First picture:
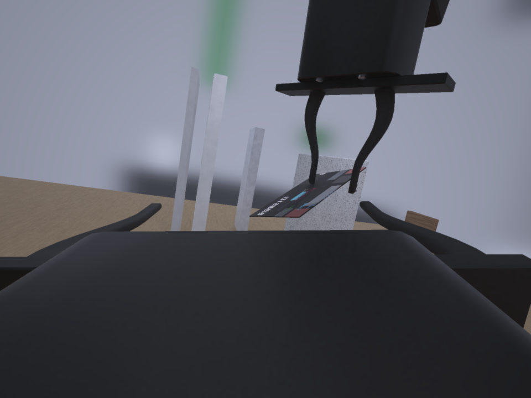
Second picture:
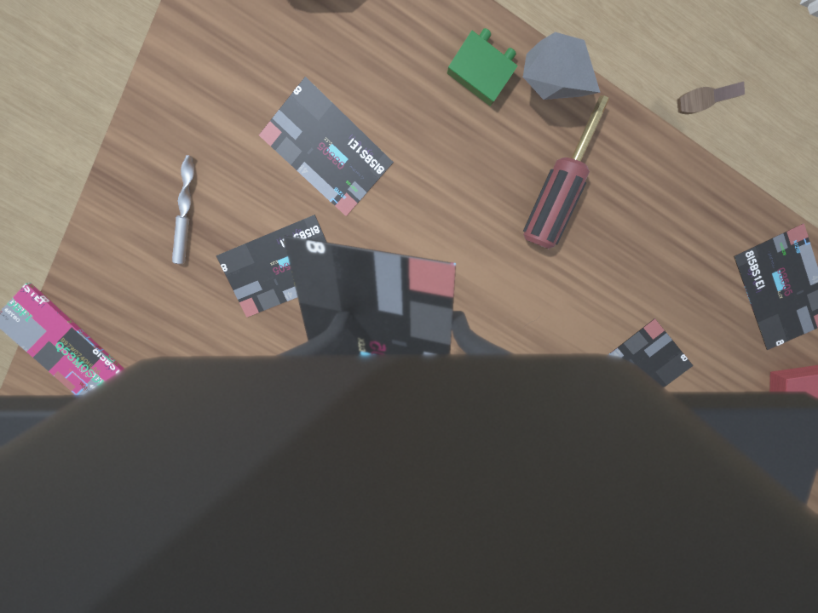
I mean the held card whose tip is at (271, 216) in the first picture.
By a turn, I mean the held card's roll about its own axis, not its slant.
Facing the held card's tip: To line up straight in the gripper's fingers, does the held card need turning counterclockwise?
no
